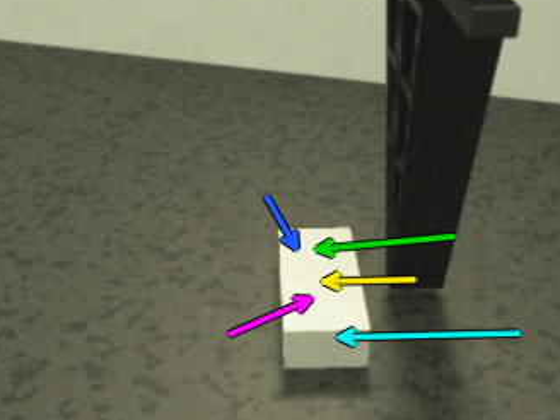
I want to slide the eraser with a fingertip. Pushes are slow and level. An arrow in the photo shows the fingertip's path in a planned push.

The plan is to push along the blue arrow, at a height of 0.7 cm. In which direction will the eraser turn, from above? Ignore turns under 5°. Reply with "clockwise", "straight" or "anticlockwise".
straight
